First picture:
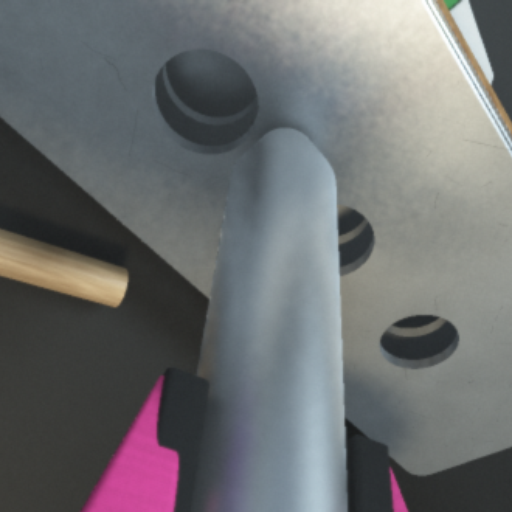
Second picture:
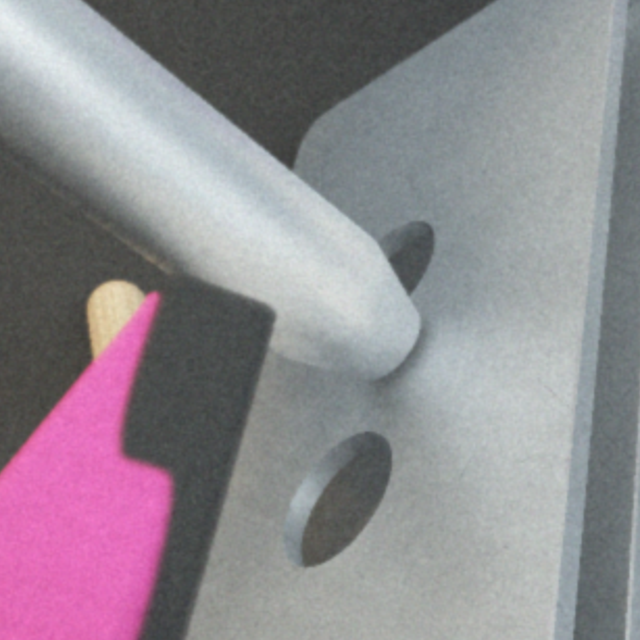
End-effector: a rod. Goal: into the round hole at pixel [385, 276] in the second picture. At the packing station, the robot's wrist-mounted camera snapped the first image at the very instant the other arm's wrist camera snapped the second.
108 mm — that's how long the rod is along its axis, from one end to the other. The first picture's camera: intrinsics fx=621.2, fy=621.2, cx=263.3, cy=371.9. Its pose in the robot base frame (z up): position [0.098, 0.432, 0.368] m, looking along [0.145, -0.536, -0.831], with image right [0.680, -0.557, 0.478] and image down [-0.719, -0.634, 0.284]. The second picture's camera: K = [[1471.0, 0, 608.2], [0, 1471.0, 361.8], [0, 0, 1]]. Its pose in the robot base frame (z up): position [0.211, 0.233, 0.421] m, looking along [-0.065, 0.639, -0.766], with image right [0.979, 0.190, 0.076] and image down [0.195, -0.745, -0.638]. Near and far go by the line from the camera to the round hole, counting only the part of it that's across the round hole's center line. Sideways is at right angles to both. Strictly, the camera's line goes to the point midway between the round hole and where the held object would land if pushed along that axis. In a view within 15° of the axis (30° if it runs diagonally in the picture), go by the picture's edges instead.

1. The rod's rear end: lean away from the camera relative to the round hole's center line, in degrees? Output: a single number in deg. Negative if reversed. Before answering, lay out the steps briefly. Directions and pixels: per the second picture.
If it were straight, the rod would be seen about 62° from end-on
It's seen about 62° from end-on
Its rear end leans 62 - 62 = 0°
Answer: 0
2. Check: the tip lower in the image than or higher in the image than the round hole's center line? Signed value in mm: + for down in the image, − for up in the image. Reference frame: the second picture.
8.7
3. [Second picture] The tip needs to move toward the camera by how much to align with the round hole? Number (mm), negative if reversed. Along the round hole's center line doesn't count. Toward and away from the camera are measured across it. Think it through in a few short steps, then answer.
The second picture: tip at [389, 344], round hole at [385, 276]
The first picture: tip at [284, 156], round hole at [205, 105]
Let g be the gap along the axis, d the offset away from the second picture's camera, and s the offset downward in the second picture
s ≈ 8.7 mm
In the second picture it looks -7.6 mm out along the axis: 0.9 g + 0.44 d - 0.01 s = -7.6
In the first picture it looks 20.7 mm across the axis (right is positive): -0.98 d + 0.18 s = 20.7
Solving: g = 1.2 mm, d = -19.5 mm
Answer: -19.5
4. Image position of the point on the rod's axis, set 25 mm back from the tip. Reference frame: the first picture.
[280, 218]
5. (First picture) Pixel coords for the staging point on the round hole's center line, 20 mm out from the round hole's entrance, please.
[193, 150]
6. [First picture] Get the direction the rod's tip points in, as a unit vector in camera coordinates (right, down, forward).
[0.06, -0.75, 0.66]
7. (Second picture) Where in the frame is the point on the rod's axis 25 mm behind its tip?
[275, 257]
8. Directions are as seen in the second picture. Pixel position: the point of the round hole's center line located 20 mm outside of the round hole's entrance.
[301, 208]
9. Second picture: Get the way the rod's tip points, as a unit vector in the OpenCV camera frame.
[0.62, 0.53, 0.58]
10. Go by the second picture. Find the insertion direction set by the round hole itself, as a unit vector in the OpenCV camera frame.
[0.62, 0.53, 0.58]
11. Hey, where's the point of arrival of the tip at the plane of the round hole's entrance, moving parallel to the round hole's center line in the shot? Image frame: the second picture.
[394, 348]
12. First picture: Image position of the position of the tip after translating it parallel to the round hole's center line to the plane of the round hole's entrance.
[285, 153]
